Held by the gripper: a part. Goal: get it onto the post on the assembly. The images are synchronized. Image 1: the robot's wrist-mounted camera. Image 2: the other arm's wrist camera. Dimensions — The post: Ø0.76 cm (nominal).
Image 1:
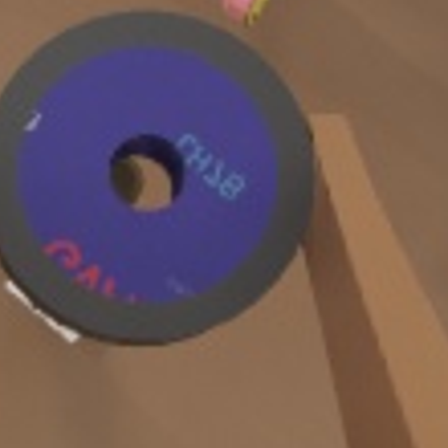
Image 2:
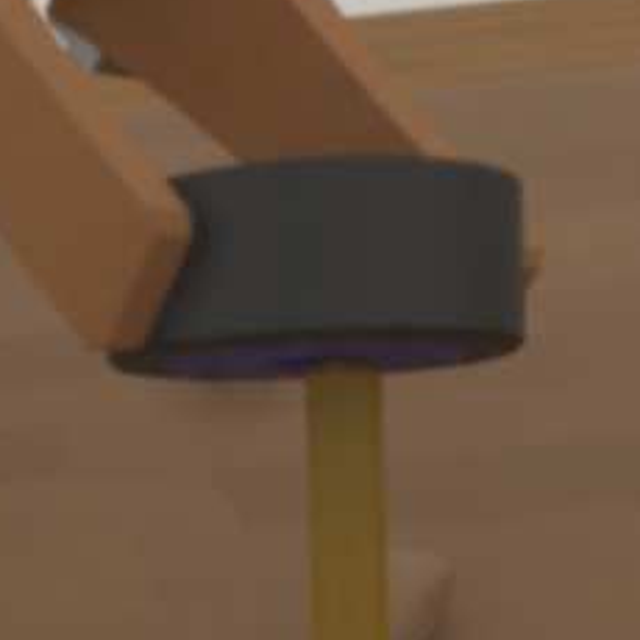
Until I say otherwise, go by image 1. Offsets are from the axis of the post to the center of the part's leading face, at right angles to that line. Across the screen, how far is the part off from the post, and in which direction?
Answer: 3 mm to the right

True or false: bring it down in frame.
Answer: False

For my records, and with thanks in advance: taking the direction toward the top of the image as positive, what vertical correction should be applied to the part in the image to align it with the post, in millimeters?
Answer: +2 mm
